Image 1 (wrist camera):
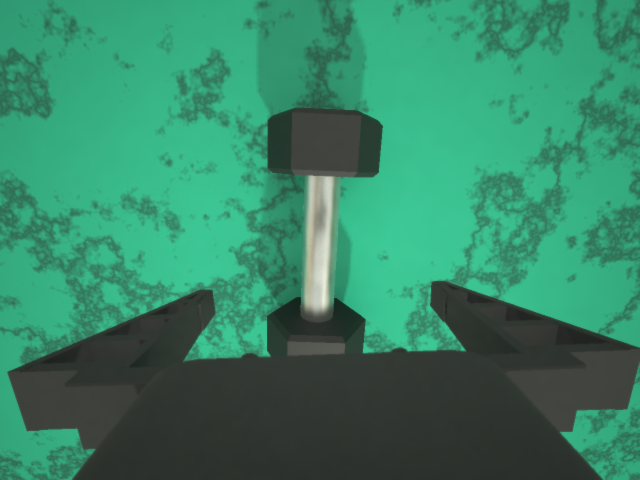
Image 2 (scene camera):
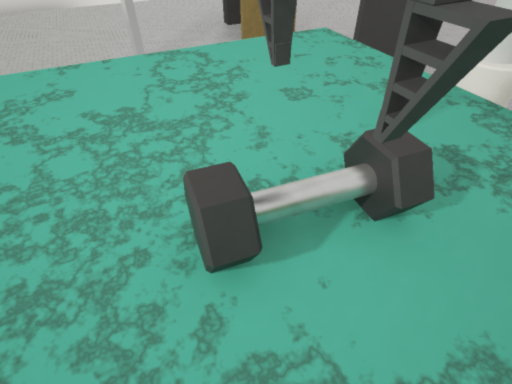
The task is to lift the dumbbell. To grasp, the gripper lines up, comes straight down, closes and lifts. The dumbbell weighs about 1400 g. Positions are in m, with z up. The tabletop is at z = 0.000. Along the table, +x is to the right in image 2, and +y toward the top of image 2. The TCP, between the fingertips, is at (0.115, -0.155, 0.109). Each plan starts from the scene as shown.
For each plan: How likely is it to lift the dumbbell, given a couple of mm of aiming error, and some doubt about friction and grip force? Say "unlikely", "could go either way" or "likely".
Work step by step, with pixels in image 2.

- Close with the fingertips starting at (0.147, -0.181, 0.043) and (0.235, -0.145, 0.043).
Open fingertips: (365, 209) and (473, 174)
Their height above the table: 0.043 m
Way in: clear.
The fingers overlap it by 0.002 m from their tips.
They meet a corner or a slope.
That's too steep for friction to hold.
Answer: unlikely

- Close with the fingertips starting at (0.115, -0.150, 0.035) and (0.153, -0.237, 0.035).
Open fingertips: (307, 187) and (399, 295)
Their height above the table: 0.035 m
Way in: a finger hits the dumbbell at (301, 181).
Answer: unlikely
